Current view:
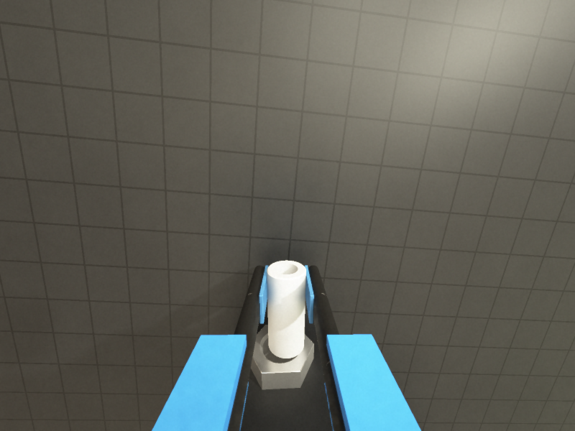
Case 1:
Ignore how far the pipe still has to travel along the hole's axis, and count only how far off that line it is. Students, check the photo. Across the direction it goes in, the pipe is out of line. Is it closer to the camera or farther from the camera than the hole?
Farther
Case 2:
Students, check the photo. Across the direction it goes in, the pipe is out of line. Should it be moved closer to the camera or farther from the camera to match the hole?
Closer
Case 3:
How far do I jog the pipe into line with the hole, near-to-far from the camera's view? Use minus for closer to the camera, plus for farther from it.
-1.4 mm
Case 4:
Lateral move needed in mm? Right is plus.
-4.2 mm
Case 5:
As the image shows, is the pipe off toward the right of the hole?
Yes
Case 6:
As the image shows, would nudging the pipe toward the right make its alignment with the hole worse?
Yes
